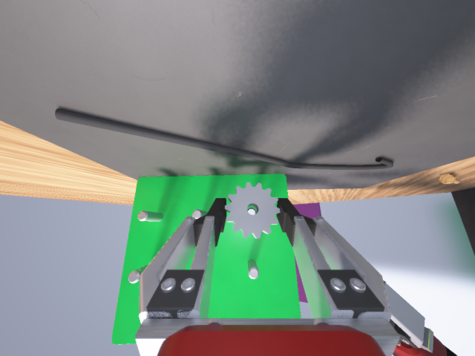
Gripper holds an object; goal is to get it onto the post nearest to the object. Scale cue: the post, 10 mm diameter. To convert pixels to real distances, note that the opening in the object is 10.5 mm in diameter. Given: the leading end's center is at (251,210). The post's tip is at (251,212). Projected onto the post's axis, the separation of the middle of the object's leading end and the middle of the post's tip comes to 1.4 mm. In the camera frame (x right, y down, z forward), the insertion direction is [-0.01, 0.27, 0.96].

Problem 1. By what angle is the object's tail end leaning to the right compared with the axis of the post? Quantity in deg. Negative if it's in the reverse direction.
2.6
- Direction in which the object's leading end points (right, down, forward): [-0.05, 0.30, 0.95]
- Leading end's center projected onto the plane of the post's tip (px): (251,210)
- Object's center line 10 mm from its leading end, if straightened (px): (251,209)
